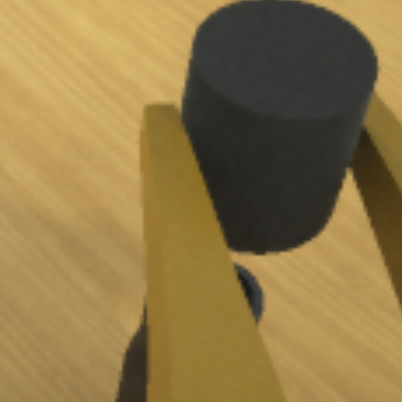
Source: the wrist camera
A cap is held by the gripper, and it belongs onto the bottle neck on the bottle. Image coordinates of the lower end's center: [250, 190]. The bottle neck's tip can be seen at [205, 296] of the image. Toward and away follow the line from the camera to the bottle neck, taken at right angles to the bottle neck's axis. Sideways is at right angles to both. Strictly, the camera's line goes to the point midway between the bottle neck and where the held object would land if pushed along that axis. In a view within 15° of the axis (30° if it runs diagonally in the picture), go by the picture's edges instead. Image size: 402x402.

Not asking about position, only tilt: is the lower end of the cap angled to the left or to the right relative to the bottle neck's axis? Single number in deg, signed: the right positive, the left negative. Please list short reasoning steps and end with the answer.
Lower end at [250, 190]
20 mm back along its center line: [279, 80]
If it were straight, that would be at [274, 77]
The difference has a component of 5.5 px to the right
At about 7.94 px/mm, that's 5.5 / 7.94 = 0.7 mm
Its upper end leans asin(0.7 / 20) = 2° that way, so its lower end points to the left
Answer: -2
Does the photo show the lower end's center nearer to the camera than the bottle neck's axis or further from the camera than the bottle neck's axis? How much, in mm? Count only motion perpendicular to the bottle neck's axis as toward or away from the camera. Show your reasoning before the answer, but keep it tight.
Lower end at [250, 190], bottle neck at [205, 296]
Gap along the axis ≈ 21.2 mm
Pushed straight on, it lands at [227, 289]
Its miss has a component of 10.9 px further from the camera
Scale that way ≈ 5.11 px/mm
Offset = 10.9 / 5.11 = 2.1 mm
Answer: 2.1 mm further
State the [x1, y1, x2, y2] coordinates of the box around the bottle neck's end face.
[146, 253, 264, 343]
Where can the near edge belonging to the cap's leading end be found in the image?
[237, 253]
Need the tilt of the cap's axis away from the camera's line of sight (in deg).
44
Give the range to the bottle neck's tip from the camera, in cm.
16.5 cm
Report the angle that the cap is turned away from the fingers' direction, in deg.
90
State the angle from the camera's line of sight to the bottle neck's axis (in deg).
40
